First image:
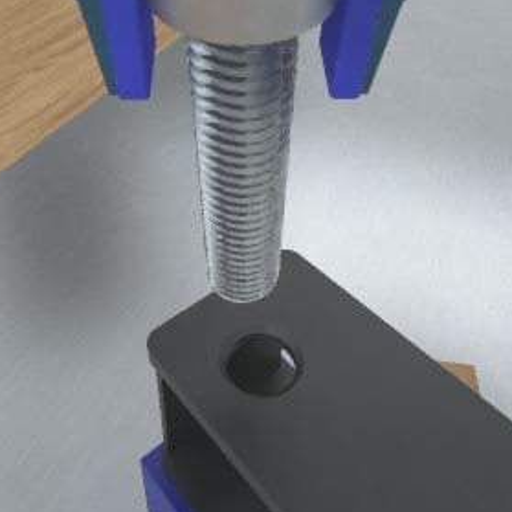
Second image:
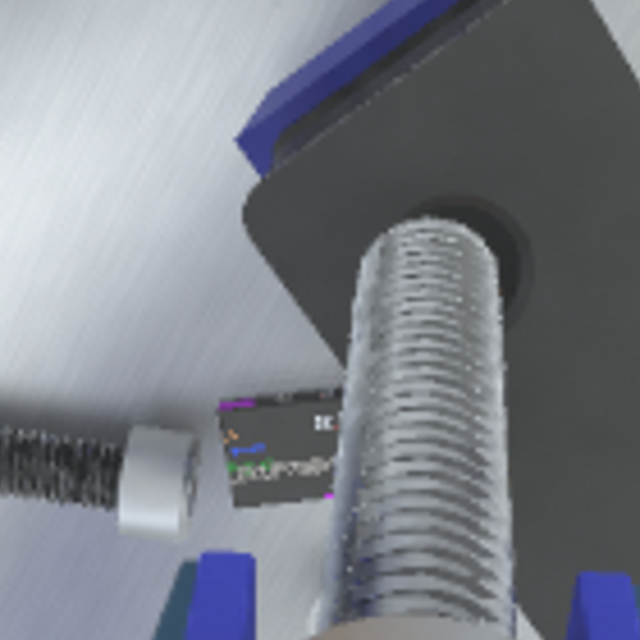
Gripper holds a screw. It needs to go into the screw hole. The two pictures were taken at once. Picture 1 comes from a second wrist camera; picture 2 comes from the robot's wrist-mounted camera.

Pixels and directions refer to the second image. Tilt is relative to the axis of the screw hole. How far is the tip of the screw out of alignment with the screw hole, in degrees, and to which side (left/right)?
2 degrees, right
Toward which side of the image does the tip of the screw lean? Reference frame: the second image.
Right
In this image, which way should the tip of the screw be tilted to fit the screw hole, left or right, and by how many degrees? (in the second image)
Left, 2 degrees
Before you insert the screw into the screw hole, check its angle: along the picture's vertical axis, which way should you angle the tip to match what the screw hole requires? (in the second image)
Down
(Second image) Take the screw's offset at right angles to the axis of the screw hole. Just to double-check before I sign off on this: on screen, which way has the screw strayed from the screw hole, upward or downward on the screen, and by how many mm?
Upward, 5.8 mm
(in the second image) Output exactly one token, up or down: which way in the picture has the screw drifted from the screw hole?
up
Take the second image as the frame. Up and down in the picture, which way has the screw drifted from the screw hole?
Up
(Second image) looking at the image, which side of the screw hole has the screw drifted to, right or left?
left
